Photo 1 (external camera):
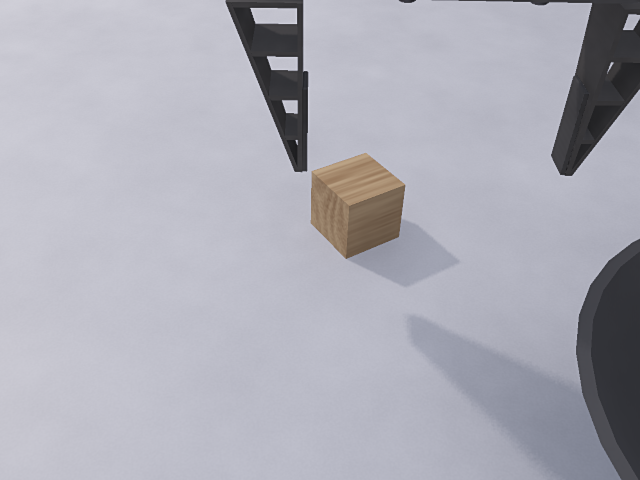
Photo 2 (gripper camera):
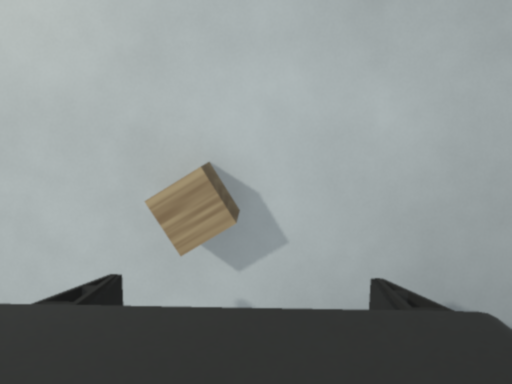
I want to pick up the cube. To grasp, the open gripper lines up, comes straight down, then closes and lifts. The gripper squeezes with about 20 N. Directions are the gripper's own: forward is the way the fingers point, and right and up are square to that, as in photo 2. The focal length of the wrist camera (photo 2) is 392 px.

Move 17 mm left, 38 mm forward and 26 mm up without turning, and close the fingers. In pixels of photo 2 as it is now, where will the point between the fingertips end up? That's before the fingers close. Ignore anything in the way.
[209, 198]

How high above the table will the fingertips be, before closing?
10 mm

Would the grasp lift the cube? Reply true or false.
true

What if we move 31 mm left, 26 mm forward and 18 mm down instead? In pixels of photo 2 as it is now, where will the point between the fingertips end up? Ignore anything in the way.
[174, 308]

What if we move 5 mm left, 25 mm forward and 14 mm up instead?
[235, 233]
